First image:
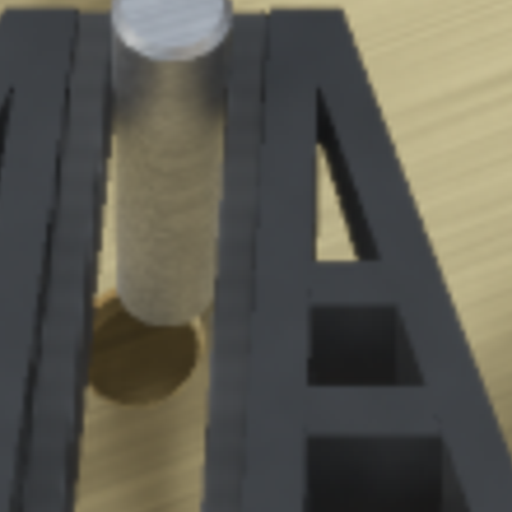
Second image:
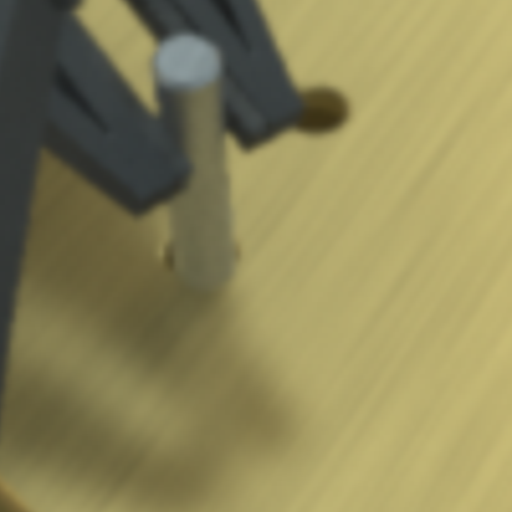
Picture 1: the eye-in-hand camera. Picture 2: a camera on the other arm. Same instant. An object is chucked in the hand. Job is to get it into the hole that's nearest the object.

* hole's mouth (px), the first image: (137, 345)
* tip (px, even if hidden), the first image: (166, 284)
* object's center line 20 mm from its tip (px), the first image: (169, 141)
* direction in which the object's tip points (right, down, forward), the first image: [-0.08, 0.52, 0.85]
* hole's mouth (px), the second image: (200, 251)
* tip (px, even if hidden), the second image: (205, 266)
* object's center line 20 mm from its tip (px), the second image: (194, 158)
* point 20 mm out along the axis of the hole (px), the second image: (193, 123)
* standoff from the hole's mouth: 2.0 mm
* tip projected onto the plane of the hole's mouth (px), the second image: (206, 278)
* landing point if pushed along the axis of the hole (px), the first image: (169, 294)

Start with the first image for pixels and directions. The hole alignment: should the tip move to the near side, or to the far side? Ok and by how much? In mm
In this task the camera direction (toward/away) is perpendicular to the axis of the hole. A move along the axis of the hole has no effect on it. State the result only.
2.8 mm to the near side

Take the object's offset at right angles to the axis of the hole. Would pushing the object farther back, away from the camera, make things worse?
Yes

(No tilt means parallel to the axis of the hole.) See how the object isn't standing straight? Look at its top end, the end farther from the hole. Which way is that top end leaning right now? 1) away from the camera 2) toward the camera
1

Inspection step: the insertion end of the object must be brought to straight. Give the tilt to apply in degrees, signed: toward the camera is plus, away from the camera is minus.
-3°

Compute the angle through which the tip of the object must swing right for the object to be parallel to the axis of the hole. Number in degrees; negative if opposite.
7

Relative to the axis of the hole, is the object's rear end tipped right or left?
right

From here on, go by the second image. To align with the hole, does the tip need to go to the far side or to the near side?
far side

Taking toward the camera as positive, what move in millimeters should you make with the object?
-4.1 mm
